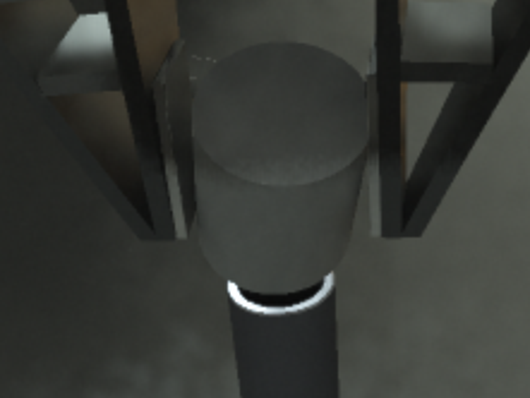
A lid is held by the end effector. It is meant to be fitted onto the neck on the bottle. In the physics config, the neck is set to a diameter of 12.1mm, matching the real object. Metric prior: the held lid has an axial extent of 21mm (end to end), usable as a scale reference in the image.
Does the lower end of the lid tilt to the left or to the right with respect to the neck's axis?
left
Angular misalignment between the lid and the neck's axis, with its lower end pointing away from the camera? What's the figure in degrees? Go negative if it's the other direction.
26
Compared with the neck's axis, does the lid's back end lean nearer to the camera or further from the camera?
nearer
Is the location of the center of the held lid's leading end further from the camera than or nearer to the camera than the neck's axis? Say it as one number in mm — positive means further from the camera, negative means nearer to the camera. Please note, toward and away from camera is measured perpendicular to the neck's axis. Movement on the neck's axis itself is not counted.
-3.7
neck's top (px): [280, 280]
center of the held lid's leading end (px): [274, 227]
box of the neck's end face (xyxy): [226, 249, 334, 314]
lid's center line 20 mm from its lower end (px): [283, 114]
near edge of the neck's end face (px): [283, 313]
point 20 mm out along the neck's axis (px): [269, 123]
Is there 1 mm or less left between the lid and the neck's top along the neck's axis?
no
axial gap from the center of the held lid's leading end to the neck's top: 9.7 mm
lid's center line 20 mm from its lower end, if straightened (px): [263, 52]
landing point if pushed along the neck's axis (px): [280, 300]
